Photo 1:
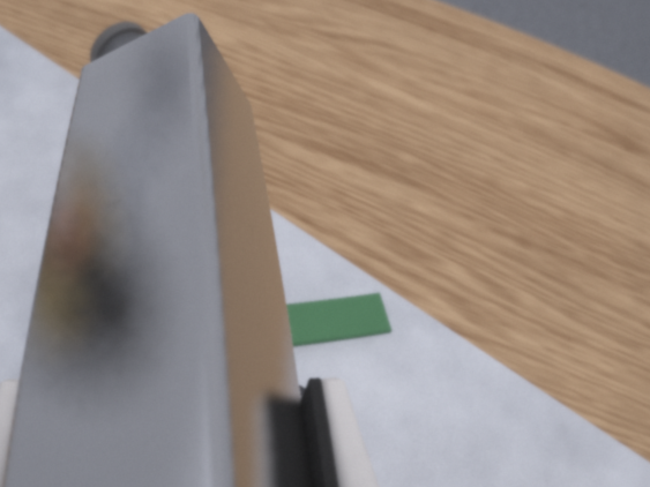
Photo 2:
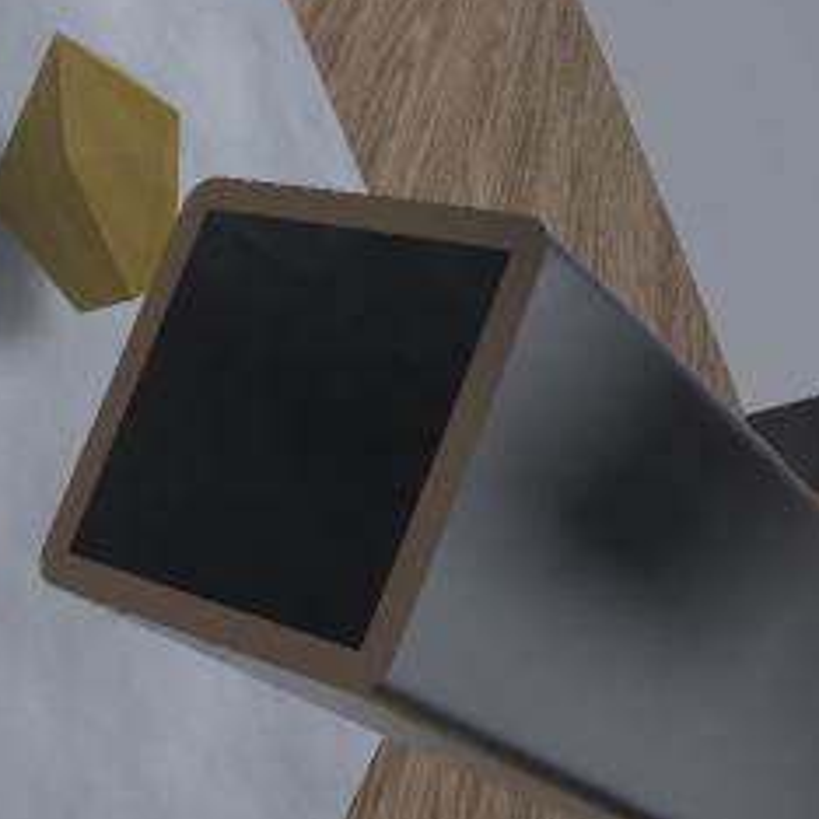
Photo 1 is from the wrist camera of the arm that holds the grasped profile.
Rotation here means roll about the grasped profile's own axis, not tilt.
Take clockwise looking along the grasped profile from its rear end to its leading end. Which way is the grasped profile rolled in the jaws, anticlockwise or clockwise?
anticlockwise
